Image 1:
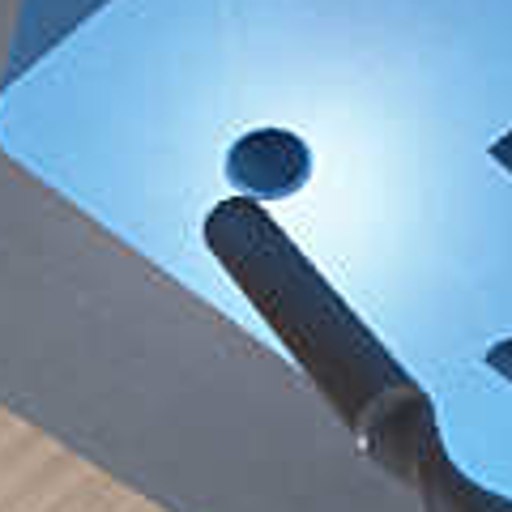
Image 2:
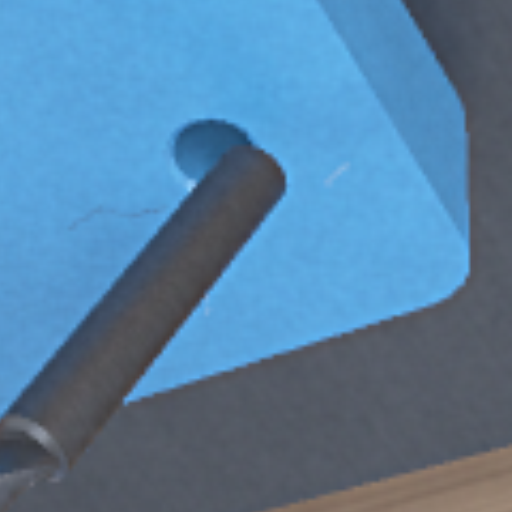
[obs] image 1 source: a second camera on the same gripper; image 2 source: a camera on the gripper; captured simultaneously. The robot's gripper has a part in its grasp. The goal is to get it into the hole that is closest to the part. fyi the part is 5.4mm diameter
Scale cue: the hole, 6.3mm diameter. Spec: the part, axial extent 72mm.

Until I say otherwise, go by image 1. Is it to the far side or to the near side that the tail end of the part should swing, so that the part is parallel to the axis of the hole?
far side

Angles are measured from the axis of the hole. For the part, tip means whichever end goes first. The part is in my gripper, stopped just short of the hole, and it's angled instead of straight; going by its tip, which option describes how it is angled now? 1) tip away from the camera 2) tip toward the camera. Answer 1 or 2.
1

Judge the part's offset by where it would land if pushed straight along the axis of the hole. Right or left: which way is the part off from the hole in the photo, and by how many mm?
Left, 3.0 mm

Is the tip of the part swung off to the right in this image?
No.

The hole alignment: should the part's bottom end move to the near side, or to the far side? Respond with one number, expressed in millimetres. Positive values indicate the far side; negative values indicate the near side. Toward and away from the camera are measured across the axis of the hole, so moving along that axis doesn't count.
-2.8

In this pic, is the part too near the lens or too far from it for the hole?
Too far
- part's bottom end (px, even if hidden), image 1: (232, 223)
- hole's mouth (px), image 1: (269, 164)
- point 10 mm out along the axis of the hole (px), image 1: (270, 233)
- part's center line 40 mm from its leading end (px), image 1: (446, 483)
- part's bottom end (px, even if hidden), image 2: (255, 171)
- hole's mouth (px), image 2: (212, 158)
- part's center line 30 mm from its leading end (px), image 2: (47, 428)
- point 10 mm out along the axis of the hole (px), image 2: (198, 234)
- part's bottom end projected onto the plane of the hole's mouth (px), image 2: (260, 138)
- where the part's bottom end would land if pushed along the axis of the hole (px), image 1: (232, 193)

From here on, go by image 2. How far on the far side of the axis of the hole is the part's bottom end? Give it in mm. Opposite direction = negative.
-2.4

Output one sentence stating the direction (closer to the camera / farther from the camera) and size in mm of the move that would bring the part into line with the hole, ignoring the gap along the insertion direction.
Move it 2.4 mm farther from the camera.
